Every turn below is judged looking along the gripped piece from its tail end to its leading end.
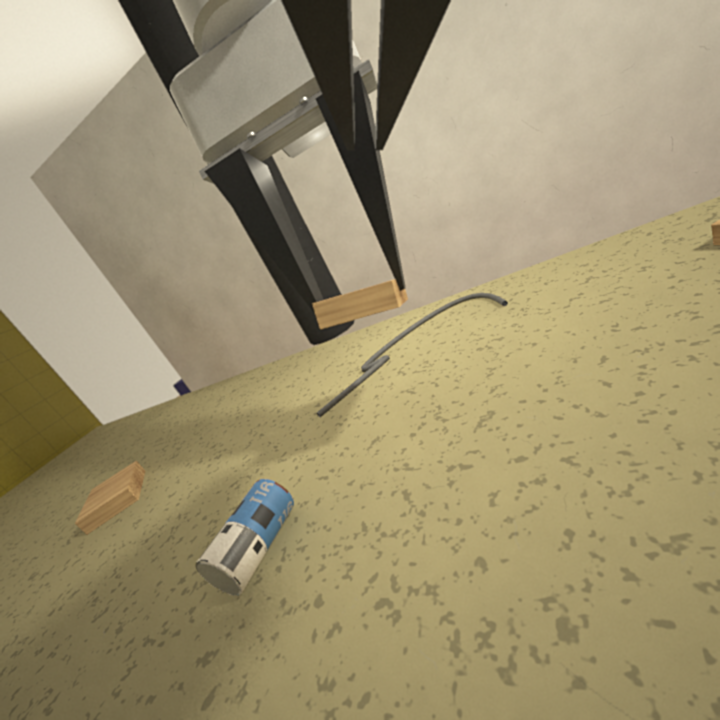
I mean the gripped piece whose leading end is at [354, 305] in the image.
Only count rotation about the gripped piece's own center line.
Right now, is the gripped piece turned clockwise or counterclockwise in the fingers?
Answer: counterclockwise
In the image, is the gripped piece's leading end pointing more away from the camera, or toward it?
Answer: toward
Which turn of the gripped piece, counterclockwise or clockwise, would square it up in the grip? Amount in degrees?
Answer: 8 degrees clockwise
